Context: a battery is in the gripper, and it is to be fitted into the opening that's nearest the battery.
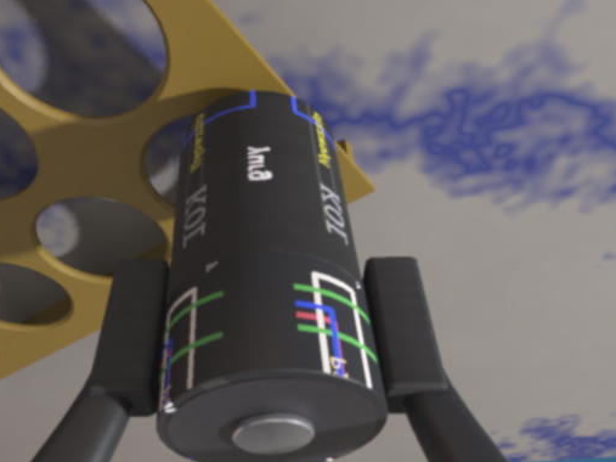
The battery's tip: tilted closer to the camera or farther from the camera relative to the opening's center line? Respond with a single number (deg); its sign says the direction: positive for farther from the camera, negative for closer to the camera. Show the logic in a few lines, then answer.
If it were straight, the battery would be seen about 41° from end-on
It's seen about 39° from end-on
Its back end leans 41 - 39 = 2° closer to the camera, so its tip points farther from the camera
Final answer: +2
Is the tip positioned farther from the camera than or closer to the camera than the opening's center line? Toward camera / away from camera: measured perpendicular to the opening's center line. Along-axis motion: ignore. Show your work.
Tip at [258, 155], opening at [217, 174]
Gap along the axis ≈ 4.1 mm
Pushed straight in, it lands at [258, 143]
Its miss has a component of 33.8 px closer to the camera
Scale that way ≈ 3.35 px/mm
Offset = 33.8 / 3.35 = 10.1 mm
Final answer: closer
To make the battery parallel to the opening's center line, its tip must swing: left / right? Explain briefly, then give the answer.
Tip at [258, 155]
50 mm back along its center line: [269, 361]
If it were straight, that would be at [256, 366]
The difference has a component of 12.3 px right
At about 6.38 px/mm, that's 12.3 / 6.38 = 1.9 mm
Its back end leans asin(1.9 / 50) = 2° that way, so its tip points left
Final answer: right
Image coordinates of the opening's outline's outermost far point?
[217, 223]
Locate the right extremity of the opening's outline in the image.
[290, 178]
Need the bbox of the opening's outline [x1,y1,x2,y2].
[144, 115, 290, 223]
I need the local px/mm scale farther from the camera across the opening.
3.2
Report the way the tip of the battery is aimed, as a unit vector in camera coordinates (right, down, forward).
[-0.06, -0.73, 0.68]
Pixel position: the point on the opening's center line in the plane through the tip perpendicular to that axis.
[216, 187]
